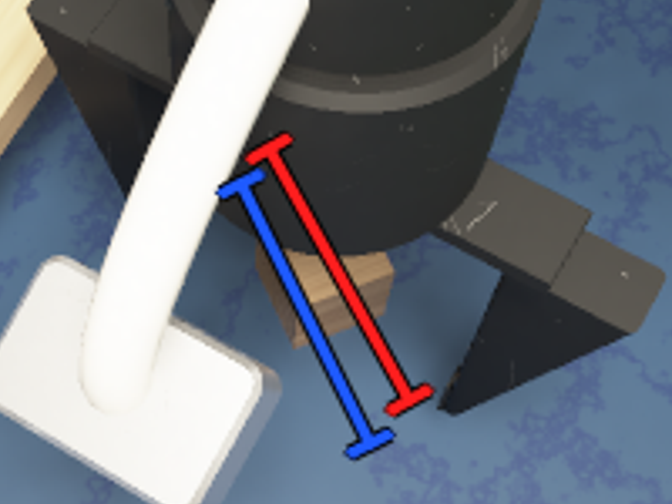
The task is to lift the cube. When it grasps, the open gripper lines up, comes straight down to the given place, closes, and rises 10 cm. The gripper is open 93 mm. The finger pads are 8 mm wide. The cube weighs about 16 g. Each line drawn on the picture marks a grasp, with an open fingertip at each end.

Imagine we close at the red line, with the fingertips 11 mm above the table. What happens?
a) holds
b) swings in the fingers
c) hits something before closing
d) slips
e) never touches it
a
